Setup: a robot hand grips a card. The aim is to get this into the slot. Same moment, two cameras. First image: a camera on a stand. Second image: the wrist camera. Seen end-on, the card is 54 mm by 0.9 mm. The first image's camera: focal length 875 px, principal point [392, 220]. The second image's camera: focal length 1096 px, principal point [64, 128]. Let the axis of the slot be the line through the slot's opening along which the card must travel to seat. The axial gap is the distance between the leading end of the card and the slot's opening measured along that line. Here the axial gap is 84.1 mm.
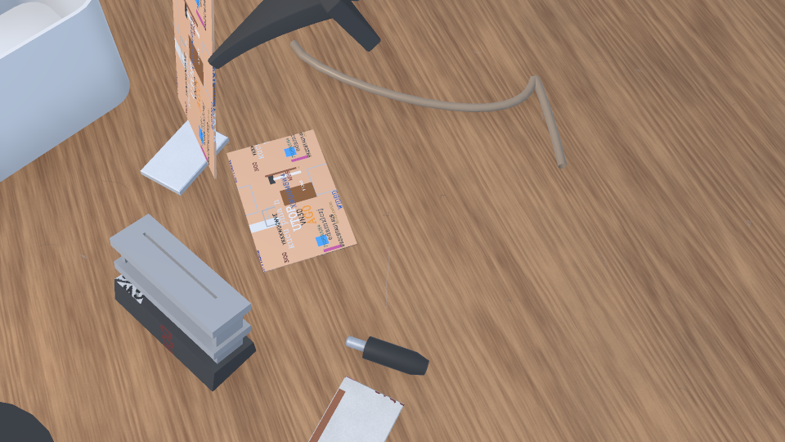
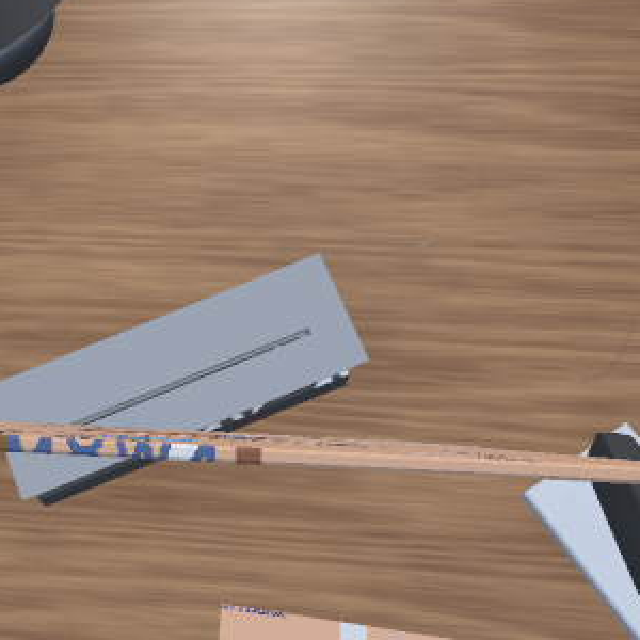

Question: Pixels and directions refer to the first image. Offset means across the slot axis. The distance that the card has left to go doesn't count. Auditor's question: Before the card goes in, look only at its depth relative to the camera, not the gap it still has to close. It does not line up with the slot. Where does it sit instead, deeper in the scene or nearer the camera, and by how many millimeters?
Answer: Deeper in the scene, 3 mm
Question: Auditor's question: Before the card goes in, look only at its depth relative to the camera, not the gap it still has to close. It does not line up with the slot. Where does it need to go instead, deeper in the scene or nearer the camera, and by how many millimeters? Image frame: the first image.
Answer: Nearer the camera, 3 mm
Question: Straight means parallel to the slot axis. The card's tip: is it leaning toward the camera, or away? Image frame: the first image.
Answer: toward
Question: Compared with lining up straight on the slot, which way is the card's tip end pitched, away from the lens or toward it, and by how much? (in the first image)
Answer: Toward the lens, 3°
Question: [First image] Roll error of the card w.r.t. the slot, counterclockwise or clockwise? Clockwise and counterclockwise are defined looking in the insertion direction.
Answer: clockwise
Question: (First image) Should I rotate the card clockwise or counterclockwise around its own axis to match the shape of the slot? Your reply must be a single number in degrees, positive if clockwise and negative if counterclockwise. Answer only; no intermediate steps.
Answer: -24
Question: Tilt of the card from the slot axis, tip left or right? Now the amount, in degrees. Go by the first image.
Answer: left, 1°
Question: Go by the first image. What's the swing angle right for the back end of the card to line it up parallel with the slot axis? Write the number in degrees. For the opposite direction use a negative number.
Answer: -1
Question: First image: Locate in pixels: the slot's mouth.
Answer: [179, 264]
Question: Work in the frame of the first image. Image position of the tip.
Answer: [196, 136]
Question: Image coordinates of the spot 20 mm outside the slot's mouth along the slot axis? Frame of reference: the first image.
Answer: [176, 239]
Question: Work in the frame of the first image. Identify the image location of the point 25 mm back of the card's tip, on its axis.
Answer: [194, 89]
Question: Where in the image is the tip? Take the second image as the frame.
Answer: [201, 434]
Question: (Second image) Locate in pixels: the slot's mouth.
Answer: [188, 379]
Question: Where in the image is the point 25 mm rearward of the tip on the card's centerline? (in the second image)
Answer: [219, 438]
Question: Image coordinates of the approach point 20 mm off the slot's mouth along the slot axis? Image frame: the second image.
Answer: [190, 373]
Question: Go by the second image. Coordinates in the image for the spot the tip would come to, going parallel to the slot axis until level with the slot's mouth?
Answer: [189, 441]
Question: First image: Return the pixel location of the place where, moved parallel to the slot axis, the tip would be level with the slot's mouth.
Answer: [203, 258]
